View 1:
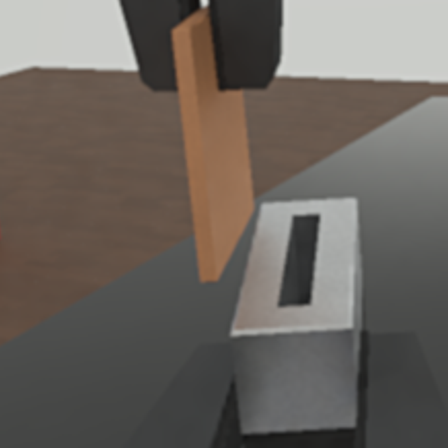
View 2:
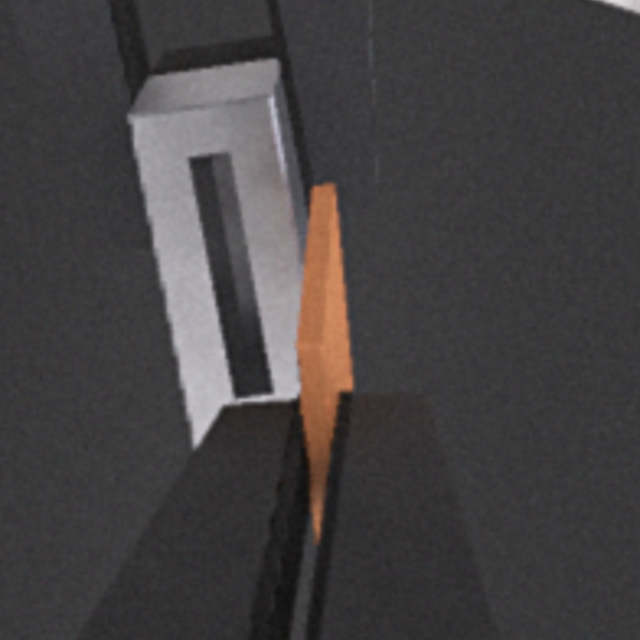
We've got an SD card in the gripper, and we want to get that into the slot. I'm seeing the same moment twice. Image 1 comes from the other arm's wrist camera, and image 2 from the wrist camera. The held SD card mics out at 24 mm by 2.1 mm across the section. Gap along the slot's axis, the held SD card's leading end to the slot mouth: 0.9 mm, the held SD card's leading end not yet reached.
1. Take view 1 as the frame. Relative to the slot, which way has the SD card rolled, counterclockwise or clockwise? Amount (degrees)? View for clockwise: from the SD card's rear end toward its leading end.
Clockwise, 5 degrees

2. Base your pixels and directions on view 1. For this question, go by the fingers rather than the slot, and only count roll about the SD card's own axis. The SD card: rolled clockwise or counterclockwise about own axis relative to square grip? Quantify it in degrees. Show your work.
Across its leading end, its midline runs from x=222, y=244 to x=237, y=243
Square in the fingers, that would run from x=222, y=244 to x=237, y=243
So it's rolled about 0°
So: 0 degrees

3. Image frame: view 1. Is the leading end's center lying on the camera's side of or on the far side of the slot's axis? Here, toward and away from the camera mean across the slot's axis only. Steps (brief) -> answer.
View 1: leading end at x=229, y=243, slot at x=300, y=256
View 2: leading end at x=334, y=296, slot at x=232, y=277
Let g be the gap along the axis, d the offset away from view 1's camera, and s the offset to the right in view 1
s ≈ -9.3 mm
In view 1 it looks 2.7 mm out along the axis: 0.89 g + 0.45 d + 0.02 s = 2.7
In view 2 it looks -0.7 mm out along the axis: 0.4 g + 0.78 d + 0.49 s = -0.7
Solving: g = 1.0 mm, d = 4.4 mm
So: Far side
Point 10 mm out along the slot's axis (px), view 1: x=294, y=186
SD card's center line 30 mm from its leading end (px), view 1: x=206, y=25
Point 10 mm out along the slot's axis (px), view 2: x=220, y=319
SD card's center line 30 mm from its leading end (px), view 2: x=323, y=465
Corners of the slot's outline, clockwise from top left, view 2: x=187, y=157, x=229, y=151, x=274, y=393, x=234, y=399
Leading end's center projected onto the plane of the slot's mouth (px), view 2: x=334, y=292
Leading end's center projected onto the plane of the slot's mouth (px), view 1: x=230, y=249
